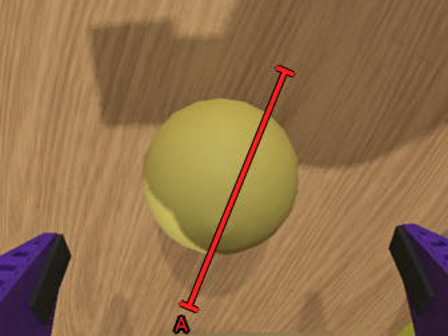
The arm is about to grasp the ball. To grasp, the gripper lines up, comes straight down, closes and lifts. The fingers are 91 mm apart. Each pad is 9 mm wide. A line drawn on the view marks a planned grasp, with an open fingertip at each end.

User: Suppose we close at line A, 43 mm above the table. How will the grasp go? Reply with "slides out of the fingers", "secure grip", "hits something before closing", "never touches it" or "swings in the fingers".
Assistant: slides out of the fingers
